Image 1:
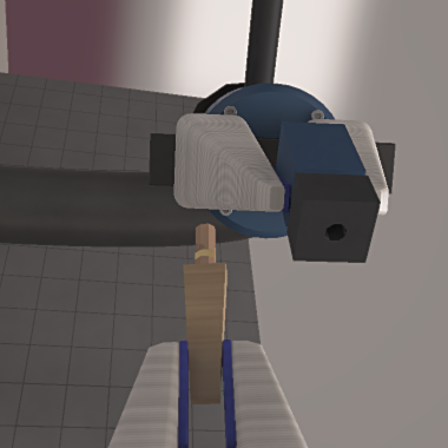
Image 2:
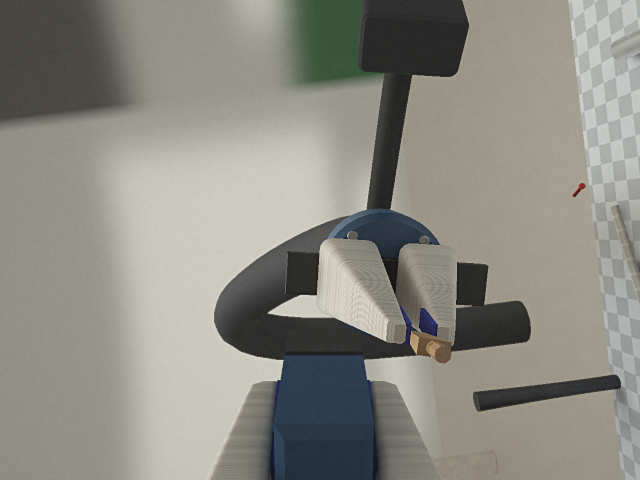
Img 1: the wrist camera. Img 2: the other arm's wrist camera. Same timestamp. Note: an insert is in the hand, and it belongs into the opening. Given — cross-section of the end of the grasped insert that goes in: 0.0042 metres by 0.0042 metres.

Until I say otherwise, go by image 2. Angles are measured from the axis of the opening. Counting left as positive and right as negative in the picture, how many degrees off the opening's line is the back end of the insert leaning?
4°
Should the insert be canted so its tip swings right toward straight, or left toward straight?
Left
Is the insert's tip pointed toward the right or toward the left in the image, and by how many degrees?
Toward the right, 4°
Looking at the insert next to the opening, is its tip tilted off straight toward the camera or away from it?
Its tip is tilted off toward the camera.
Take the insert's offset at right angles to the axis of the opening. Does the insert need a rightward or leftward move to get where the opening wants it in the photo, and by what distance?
Leftward, 29.1 mm
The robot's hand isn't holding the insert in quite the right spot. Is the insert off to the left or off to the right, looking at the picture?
It's off to the right.
